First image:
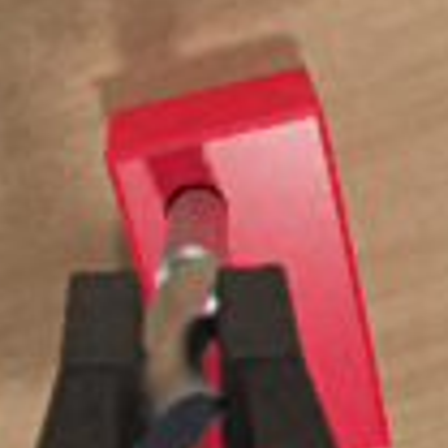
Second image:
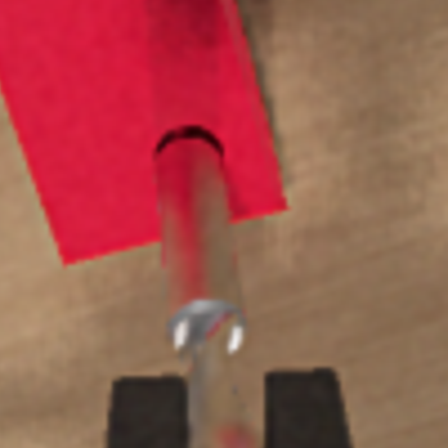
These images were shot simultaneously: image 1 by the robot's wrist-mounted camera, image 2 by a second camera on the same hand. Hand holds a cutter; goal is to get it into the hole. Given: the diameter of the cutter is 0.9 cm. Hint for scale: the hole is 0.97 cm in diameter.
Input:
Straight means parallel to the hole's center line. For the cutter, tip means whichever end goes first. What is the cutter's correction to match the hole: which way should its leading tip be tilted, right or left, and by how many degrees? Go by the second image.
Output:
Right, 2 degrees
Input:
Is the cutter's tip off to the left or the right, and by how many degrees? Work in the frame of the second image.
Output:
The left, 2°
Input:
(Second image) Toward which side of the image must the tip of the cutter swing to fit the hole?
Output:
Right
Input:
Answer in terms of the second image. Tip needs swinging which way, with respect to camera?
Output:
Away from the camera.
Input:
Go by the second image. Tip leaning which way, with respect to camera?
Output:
Toward the camera.
